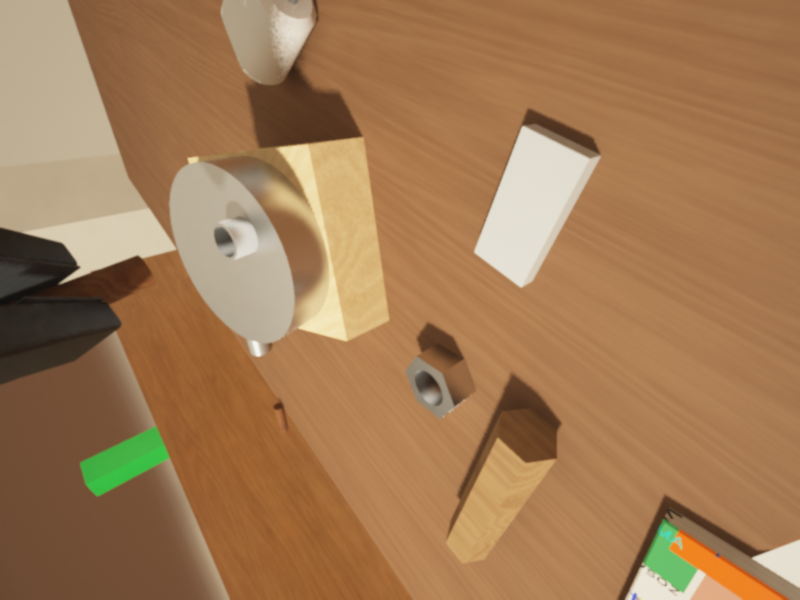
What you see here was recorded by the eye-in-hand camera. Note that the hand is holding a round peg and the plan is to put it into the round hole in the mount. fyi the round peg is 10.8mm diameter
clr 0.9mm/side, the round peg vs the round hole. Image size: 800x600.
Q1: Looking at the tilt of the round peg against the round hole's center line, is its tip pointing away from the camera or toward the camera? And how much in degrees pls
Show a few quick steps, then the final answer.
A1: If it were straight, the round peg would be seen about 71° from end-on
It's seen about 80° from end-on
Its rear end leans 80 - 71 = 9° away from the camera, so its tip points toward the camera
Final answer: Toward, 9°
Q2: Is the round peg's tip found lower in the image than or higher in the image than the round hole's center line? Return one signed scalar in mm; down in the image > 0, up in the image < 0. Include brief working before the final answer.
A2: Tip at (146,270), round hole at (224,241)
Gap along the axis ≈ 29.3 mm
Pushed straight in, it lands at (225,243)
Its miss has a component of 2.4 px down in the image
Scale that way ≈ 2.72 px/mm
Offset = 2.4 / 2.72 = 0.9 mm
Final answer: 0.9
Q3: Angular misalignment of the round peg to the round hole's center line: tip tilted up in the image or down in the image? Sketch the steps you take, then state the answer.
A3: Tip at (146,270)
10 mm back along its center line: (112,283)
If it were straight, that would be at (112,281)
The difference has a component of 2.3 px down in the image
At about 3.4 px/mm, that's 2.3 / 3.4 = 0.7 mm
Its rear end leans asin(0.7 / 10) = 4° that way, so its tip points up in the image
Final answer: Up
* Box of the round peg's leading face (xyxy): [136, 255, 156, 284]
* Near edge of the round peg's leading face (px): (149,269)
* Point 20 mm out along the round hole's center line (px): (172,258)
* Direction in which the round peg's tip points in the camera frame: [0.65, -0.47, 0.60]
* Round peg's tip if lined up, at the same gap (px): (144,267)
